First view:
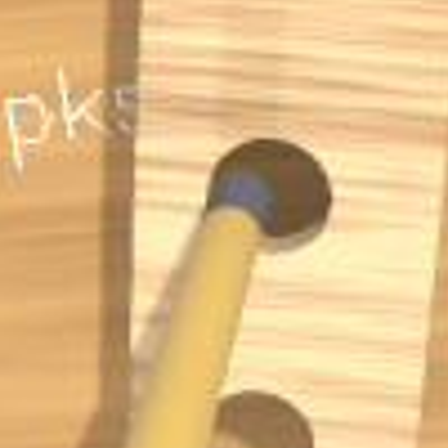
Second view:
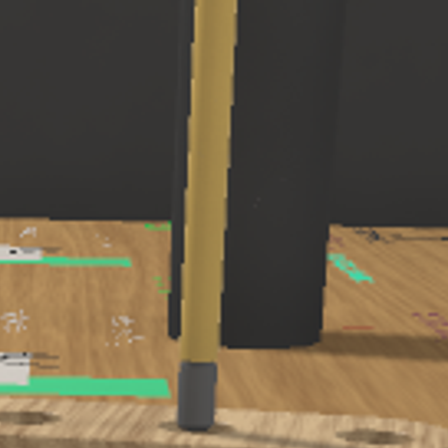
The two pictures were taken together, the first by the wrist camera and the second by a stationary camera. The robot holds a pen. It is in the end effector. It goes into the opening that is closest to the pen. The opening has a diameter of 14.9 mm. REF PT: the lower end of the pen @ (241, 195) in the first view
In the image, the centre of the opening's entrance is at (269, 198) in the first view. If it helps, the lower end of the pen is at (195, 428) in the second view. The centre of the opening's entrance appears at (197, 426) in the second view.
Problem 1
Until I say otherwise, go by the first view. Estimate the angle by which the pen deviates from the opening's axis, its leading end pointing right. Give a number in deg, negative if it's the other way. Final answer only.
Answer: 0

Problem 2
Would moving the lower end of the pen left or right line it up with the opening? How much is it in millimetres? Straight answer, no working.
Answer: Right, 3.3 mm
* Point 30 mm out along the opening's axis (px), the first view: (240, 304)
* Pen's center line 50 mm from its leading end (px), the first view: (182, 390)
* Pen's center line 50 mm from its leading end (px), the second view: (208, 148)
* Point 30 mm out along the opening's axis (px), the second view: (206, 263)
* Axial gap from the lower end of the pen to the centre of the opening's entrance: 0.2 mm
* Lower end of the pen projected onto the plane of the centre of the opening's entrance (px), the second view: (195, 429)
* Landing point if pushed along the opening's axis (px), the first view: (241, 194)
